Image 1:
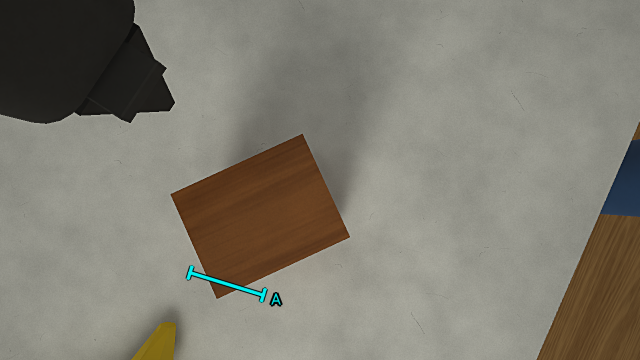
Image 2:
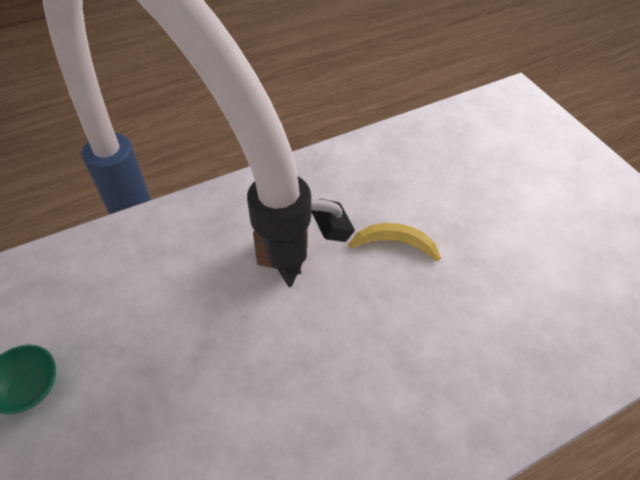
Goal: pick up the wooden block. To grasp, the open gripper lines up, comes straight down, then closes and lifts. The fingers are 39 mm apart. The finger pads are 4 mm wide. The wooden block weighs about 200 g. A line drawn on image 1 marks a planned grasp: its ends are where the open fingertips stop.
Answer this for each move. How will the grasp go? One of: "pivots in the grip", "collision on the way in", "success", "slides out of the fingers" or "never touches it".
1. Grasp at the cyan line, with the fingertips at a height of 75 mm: slides out of the fingers
